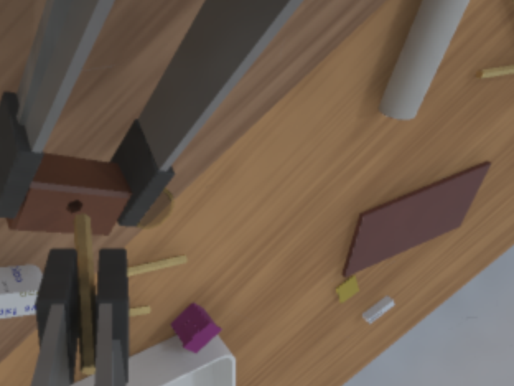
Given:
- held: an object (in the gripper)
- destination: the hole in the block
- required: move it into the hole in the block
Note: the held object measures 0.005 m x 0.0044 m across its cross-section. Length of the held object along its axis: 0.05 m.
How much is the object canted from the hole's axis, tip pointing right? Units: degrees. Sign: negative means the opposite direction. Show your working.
Tip at (81, 218)
30 mm back along its center line: (86, 301)
If it were straight, that would be at (114, 298)
The difference has a component of 26.7 px left
At about 3.82 px/mm, that's 26.7 / 3.82 = 7.0 mm
Its back end leans asin(7.0 / 30) = 13° that way, so its tip points right
=> 13
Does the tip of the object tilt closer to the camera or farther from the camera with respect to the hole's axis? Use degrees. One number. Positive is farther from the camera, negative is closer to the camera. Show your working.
If it were straight, the object would be seen about 49° from end-on
It's seen about 46° from end-on
Its back end leans 49 - 46 = 3° closer to the camera, so its tip points farther from the camera
=> 3
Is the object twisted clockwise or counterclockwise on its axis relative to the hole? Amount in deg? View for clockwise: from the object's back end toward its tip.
Hard to tell from this view: somewhere between 22° clockwise and 13° counterclockwise. I'd look again from closer, or from another side.
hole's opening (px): (74, 206)
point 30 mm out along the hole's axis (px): (105, 282)
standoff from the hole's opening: 6.6 mm
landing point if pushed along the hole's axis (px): (75, 203)
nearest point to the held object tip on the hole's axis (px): (80, 221)
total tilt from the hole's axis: 14°
